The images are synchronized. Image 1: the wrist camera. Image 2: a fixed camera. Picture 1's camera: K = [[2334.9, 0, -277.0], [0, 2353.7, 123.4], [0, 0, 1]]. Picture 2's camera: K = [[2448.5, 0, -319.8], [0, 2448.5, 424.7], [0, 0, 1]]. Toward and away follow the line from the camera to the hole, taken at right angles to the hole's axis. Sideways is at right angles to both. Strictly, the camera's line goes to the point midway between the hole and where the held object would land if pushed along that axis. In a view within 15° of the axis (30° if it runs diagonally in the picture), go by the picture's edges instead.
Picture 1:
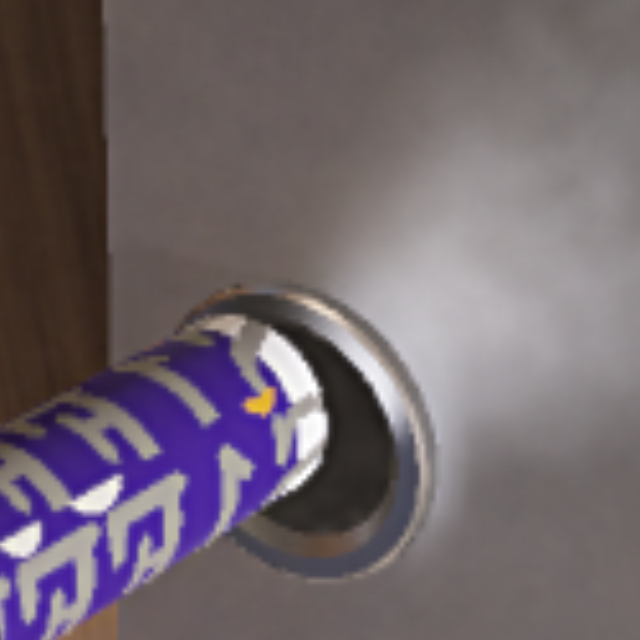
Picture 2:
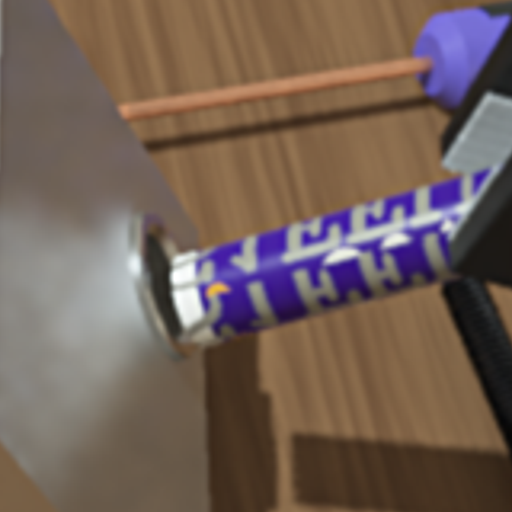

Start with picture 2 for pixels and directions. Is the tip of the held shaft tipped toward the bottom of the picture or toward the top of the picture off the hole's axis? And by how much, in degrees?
up, 1°
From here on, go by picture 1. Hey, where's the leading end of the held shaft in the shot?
(244, 404)
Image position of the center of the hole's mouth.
(284, 436)
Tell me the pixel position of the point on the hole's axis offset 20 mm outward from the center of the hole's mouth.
(129, 535)
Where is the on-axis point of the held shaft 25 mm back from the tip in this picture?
(40, 522)
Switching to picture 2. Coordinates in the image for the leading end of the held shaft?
(190, 302)
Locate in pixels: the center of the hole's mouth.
(170, 283)
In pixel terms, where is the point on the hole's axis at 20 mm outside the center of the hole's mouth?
(293, 247)
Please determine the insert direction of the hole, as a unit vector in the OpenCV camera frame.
[-0.84, 0.25, 0.47]
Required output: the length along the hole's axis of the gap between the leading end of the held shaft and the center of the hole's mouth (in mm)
2.4 mm
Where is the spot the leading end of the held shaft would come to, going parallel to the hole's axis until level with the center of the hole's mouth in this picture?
(176, 306)
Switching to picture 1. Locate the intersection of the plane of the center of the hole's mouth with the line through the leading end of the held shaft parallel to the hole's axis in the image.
(261, 393)
